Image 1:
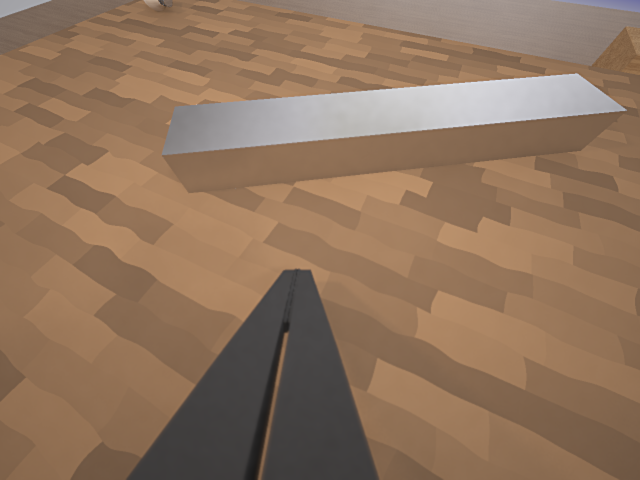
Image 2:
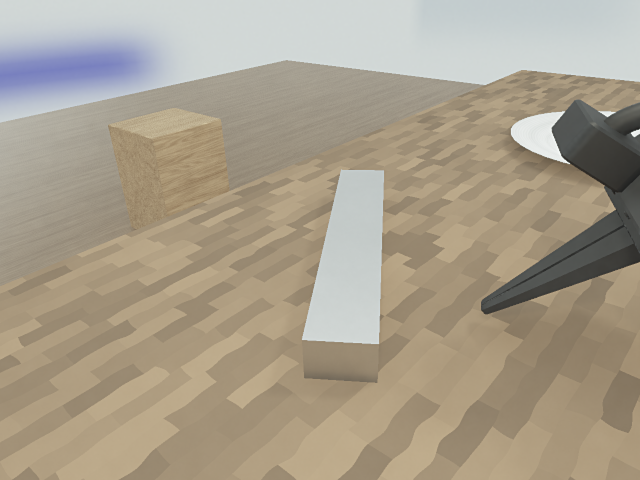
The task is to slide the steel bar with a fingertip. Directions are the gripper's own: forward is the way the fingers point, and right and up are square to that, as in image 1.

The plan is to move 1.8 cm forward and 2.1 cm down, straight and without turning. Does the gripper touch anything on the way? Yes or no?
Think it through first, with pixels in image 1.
Path of the gripper's tip: [297, 272] to [301, 291]
Height above the table: 1.3 cm to -1.5 cm
After 1.2 cm, a finger hits the table at [300, 285].
Answer: Yes

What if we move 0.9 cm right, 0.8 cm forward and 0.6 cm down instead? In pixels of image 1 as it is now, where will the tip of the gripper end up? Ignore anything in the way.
[317, 276]

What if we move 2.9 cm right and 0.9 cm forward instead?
[357, 264]

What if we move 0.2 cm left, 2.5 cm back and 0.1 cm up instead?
[286, 302]
